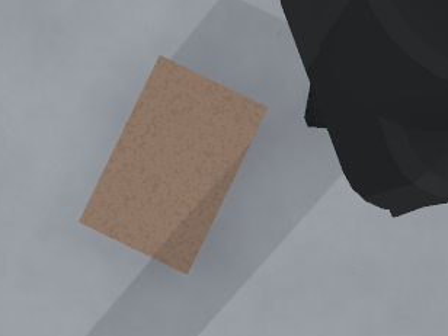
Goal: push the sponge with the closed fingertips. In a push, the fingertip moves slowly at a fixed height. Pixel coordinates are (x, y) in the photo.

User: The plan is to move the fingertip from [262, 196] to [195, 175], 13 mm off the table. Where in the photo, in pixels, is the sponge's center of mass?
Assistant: [173, 168]

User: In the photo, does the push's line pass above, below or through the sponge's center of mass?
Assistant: Through it

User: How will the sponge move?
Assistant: It slides along with almost no turn.
